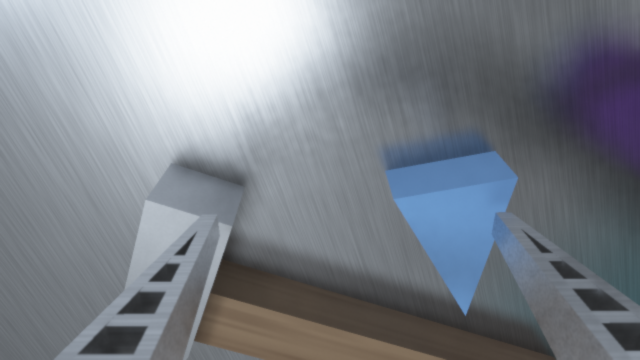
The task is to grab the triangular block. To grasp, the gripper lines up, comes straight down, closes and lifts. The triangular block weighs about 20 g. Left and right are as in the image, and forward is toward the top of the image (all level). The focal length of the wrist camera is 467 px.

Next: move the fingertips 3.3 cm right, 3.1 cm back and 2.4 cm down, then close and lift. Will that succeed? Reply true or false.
true

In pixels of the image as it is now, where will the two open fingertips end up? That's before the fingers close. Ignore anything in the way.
(327, 262) and (547, 260)

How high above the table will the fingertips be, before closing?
1.0 cm

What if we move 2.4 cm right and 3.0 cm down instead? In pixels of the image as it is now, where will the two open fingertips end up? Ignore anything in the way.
(304, 180) and (534, 178)
